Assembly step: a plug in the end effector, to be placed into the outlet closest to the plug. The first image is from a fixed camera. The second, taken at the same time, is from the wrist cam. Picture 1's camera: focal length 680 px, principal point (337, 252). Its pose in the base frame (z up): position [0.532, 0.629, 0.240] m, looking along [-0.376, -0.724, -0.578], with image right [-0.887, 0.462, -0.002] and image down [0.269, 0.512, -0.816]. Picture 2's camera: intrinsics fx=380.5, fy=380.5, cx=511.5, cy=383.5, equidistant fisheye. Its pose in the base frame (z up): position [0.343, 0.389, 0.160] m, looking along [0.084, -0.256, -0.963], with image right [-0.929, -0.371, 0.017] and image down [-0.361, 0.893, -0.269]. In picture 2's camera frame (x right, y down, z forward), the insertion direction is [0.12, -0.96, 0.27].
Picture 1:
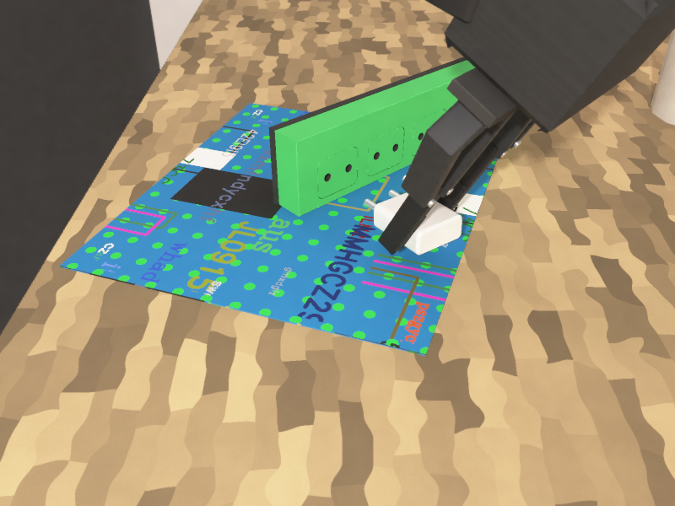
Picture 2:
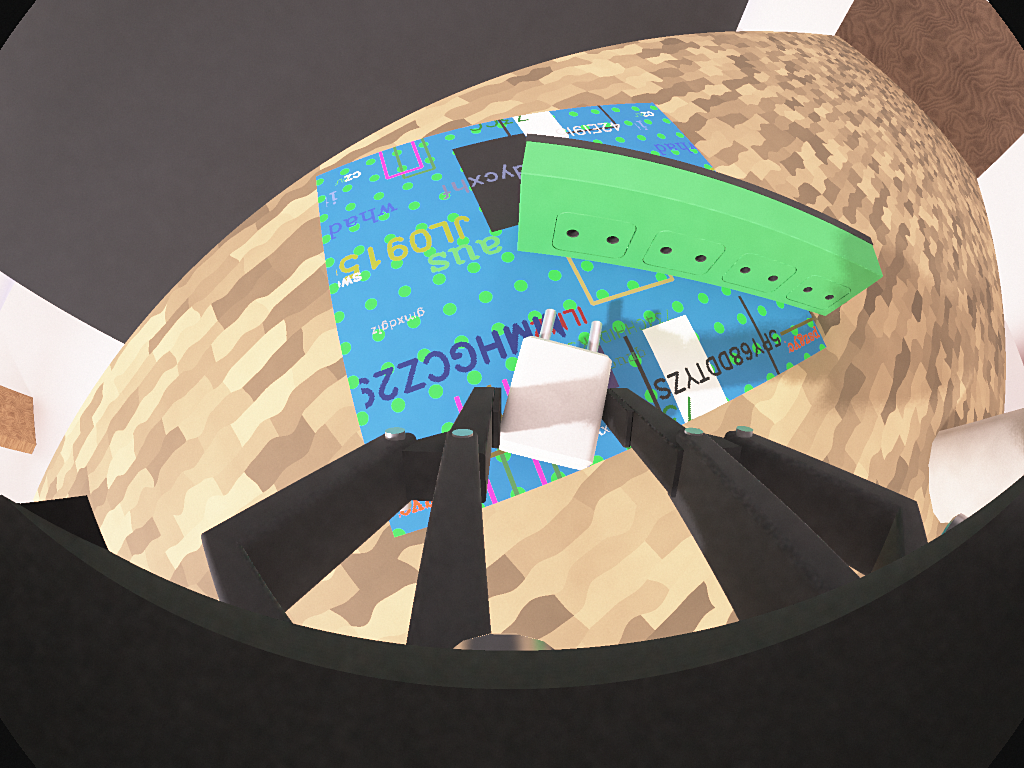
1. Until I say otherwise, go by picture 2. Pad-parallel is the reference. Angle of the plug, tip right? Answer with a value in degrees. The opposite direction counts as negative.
+14
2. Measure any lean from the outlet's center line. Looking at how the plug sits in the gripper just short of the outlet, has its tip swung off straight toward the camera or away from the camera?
Its tip has swung 4° away from the camera.
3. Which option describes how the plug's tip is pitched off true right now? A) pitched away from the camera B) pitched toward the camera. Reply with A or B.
A
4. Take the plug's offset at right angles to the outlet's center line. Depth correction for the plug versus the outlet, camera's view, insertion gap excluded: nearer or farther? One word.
farther
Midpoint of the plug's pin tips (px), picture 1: (378, 197)
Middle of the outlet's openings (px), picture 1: (338, 172)
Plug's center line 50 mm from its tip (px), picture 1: (432, 230)
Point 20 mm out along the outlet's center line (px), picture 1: (358, 183)
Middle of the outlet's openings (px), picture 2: (592, 236)
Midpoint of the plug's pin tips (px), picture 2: (574, 316)
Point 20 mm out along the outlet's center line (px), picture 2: (591, 271)
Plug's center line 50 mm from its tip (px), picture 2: (547, 437)
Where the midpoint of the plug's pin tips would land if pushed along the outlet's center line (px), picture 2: (579, 229)
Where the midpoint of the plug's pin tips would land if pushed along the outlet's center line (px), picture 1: (330, 171)
